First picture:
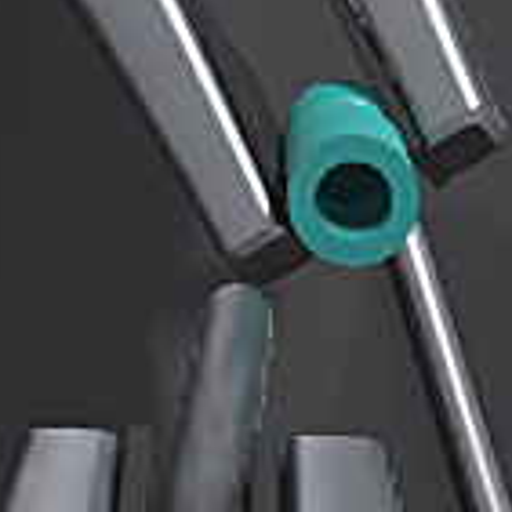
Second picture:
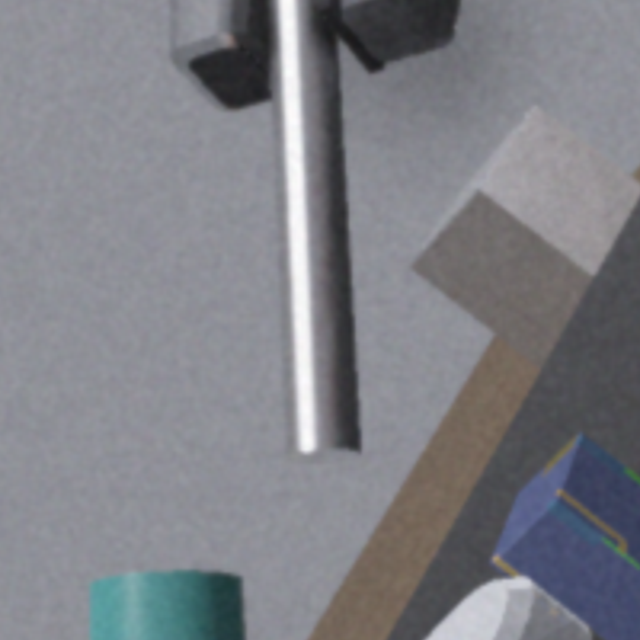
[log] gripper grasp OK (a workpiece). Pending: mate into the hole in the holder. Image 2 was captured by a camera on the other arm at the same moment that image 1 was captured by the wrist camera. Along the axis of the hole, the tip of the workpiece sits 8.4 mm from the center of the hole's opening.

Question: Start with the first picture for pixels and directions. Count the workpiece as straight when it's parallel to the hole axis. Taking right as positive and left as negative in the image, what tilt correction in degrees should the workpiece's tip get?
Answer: -2.6°
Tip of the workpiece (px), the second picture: (323,456)
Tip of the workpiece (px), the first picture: (236,320)
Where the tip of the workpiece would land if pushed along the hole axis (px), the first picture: (237,286)
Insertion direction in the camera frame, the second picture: [0.04, 0.90, -0.43]
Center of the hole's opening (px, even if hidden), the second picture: (166,583)
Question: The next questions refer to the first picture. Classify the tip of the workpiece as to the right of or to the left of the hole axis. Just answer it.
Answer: Left
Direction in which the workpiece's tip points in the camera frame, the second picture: [0.01, 0.91, -0.41]
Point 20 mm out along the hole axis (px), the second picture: (154,305)
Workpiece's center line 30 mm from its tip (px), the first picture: (209,479)
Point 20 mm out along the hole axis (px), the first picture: (368,275)
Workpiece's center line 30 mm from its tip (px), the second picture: (305,76)
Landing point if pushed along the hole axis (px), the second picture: (333,577)
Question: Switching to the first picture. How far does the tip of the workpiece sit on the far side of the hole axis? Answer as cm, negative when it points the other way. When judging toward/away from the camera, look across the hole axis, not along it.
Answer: +0.62
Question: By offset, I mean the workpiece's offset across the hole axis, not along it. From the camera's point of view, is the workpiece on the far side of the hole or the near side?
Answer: The far side
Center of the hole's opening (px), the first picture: (353,200)
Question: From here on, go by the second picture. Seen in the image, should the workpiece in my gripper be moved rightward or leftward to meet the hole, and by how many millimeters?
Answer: Leftward, 11.7 mm
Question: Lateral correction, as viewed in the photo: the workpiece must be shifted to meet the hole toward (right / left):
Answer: Left
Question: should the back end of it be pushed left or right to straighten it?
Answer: left
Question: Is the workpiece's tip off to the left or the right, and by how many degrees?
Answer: The left, 2.1°
